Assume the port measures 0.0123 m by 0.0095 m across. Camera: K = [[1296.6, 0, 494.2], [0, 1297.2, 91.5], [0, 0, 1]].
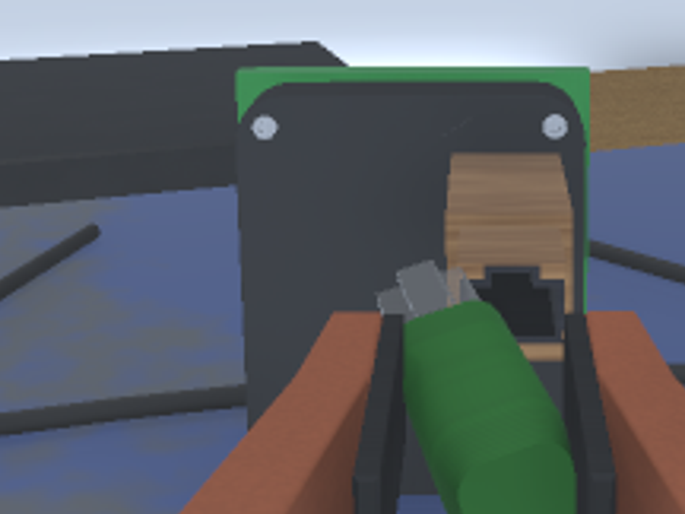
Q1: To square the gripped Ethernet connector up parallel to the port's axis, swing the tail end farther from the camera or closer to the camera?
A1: closer
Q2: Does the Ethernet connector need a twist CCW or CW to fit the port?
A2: It needs a 14.0° twist CW.
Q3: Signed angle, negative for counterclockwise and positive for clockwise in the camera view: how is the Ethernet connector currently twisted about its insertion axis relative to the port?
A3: -14.0°
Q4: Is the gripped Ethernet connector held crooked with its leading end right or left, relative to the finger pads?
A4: left
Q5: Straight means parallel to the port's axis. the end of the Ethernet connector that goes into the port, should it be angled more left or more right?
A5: right
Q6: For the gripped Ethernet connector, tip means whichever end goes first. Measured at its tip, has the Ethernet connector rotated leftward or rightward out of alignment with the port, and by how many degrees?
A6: Leftward, 14.5°
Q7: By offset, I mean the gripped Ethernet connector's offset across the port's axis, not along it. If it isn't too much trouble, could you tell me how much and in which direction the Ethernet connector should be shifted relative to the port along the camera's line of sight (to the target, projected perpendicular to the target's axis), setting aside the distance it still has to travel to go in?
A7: 4.7 mm away from the camera
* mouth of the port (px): (511, 312)
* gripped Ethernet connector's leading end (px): (424, 301)
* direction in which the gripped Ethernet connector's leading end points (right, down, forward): [-0.26, -0.27, 0.93]
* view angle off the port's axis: 21.8 degrees
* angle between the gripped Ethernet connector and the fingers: 14.7 degrees
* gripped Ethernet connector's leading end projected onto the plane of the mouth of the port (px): (426, 277)
